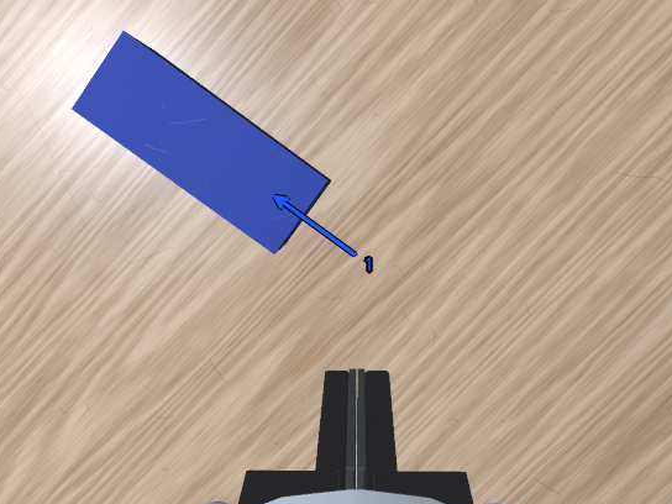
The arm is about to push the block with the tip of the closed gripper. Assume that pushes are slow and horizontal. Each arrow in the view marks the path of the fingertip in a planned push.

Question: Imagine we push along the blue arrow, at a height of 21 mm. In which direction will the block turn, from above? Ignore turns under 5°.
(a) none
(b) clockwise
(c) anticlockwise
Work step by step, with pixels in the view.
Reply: The push goes from [354, 254] to [275, 197].
In the view, it goes mostly left.
The center of mass is at [212, 147]. Projected to the push's height, it's at [205, 146].
The push's line passes through the center of mass.
Pushing left, through the center of mass, slides it with almost no turn.
Answer: a
